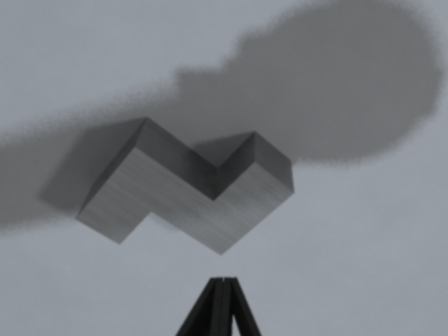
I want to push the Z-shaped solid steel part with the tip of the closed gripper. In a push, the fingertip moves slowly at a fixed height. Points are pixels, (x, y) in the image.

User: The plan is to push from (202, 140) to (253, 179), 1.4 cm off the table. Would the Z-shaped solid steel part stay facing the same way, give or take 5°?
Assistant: No.
